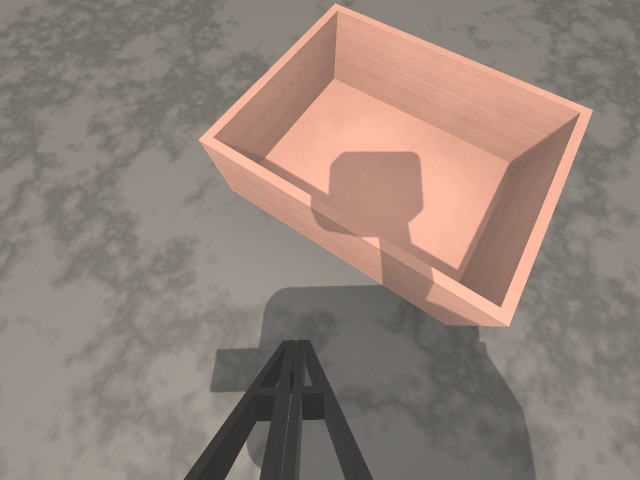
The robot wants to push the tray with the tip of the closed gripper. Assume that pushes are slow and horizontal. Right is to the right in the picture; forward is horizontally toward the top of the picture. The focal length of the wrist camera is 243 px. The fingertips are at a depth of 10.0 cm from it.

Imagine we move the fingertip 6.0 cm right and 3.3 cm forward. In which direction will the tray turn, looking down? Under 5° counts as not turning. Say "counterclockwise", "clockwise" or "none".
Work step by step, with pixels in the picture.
The push goes from (296, 349) to (430, 269).
In the picture, it goes mostly right.
The center of mass is at (384, 163). Projected to the push's height, it's at (381, 170).
The push's line passes below the center of mass.
Pushing right, below the center of mass, turns it counterclockwise.
Answer: counterclockwise

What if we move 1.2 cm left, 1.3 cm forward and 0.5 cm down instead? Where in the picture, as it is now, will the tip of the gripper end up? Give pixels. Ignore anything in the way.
(272, 317)

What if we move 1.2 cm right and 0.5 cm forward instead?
(325, 335)

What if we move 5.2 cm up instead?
(273, 376)

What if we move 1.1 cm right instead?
(322, 349)

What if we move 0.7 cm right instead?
(314, 349)
